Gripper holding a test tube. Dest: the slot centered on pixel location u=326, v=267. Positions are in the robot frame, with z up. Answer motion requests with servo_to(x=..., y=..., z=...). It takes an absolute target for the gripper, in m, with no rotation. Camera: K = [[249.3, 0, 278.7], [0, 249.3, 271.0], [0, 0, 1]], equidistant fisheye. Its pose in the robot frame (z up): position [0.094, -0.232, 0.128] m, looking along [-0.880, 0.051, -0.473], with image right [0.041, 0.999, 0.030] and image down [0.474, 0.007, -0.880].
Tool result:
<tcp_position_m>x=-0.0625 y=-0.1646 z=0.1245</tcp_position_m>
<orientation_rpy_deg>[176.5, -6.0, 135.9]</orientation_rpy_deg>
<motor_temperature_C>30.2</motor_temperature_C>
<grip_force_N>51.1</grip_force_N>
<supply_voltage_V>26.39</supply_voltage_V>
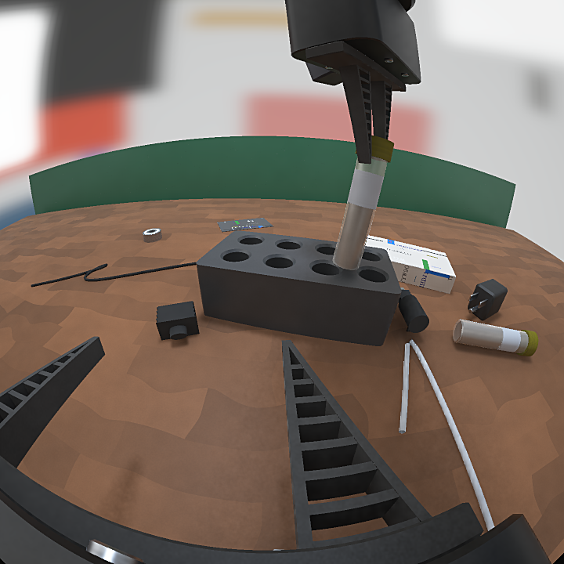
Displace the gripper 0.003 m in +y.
servo_to(x=-0.0625, y=-0.1616, z=0.1245)
